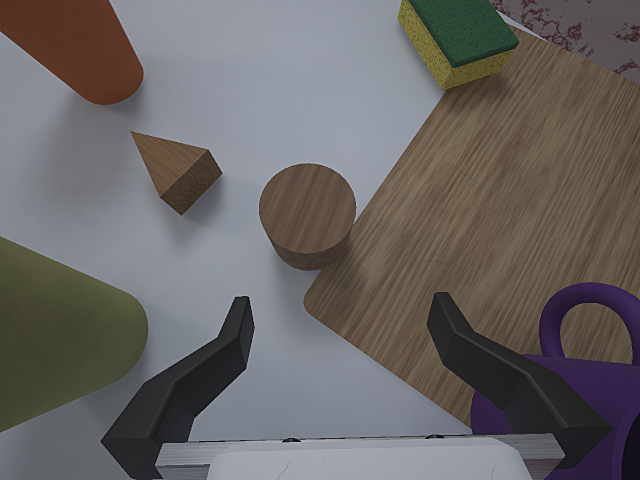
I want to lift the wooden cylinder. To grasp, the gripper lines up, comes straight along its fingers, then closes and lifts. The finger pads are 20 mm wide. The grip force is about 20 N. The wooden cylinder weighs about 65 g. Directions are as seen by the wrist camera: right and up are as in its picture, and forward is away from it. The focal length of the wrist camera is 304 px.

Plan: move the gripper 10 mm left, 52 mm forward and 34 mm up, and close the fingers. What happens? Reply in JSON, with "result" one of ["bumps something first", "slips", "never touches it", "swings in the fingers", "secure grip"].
{"result": "secure grip"}

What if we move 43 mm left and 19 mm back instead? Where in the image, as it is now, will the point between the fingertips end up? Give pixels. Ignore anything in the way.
(231, 323)

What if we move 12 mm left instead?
(313, 311)
